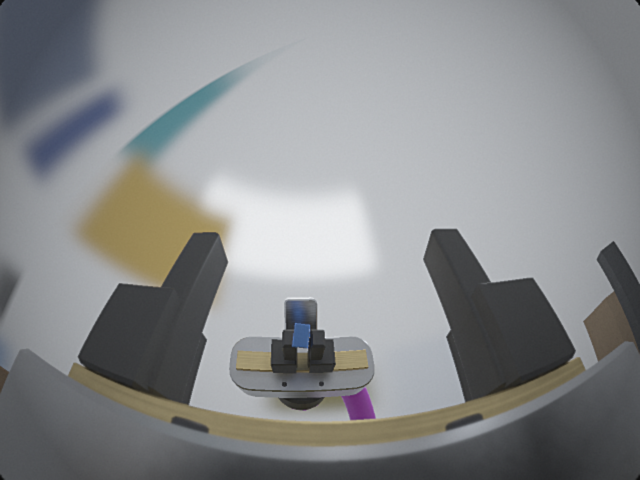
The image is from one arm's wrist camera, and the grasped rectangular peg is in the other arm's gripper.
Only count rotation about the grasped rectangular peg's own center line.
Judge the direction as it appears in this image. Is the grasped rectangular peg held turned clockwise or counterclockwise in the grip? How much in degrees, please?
8° clockwise

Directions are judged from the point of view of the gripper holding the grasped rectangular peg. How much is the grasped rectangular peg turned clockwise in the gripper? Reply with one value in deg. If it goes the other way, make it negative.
-8
